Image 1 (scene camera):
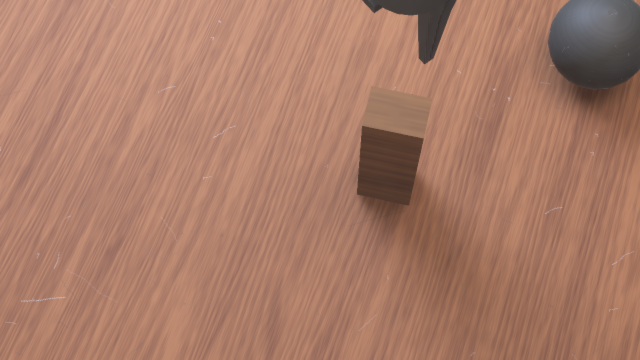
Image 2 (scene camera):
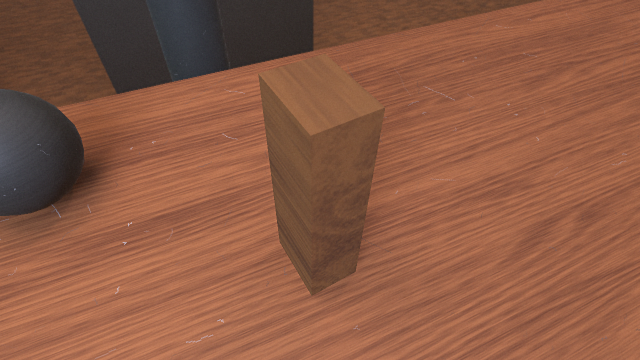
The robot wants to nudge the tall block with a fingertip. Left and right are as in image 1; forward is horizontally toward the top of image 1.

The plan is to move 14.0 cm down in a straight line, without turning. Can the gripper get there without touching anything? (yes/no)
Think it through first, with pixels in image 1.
Path of the gripper's tip: (425, 59) to (406, 158)
Height above the table: 17.7 cm to 3.7 cm
After 6.1 cm, a finger hits the tall block at (419, 109).
Answer: no
